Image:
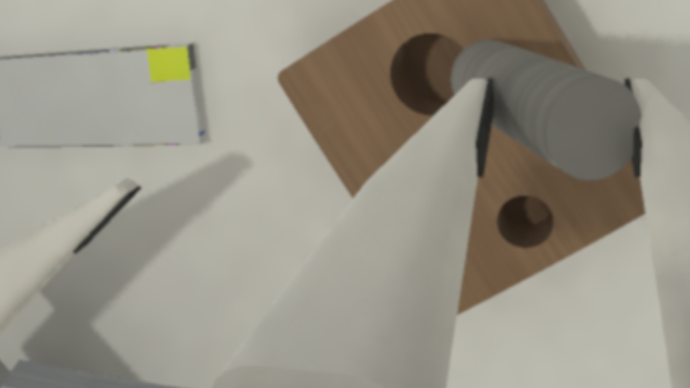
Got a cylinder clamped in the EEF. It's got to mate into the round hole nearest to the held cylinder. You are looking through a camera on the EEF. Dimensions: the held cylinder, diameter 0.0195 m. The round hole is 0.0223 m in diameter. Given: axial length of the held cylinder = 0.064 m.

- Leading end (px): (487, 77)
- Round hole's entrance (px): (431, 74)
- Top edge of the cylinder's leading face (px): (486, 39)
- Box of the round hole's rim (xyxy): [390, 33, 472, 115]
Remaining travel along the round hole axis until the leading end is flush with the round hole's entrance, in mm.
Hard to tell from nearly end-on: about 0 to 12 mm. A look from the side would settle it.
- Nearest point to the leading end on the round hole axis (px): (428, 78)
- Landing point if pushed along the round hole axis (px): (489, 74)
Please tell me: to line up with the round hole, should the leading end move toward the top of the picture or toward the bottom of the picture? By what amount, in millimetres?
Down, 0.2 mm
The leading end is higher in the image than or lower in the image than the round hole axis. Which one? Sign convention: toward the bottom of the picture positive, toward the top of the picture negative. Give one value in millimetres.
-0.2
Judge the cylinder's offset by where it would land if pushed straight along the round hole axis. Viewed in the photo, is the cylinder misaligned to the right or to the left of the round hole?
Right
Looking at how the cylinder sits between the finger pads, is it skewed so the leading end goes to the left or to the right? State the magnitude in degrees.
Left, 23 degrees
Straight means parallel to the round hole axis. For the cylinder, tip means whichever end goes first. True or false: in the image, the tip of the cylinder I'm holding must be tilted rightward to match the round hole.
True
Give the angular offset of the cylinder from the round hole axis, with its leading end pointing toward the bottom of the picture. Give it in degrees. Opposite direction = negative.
+1
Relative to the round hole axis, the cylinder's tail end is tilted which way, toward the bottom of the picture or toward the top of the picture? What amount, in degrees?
Up, 1 degree
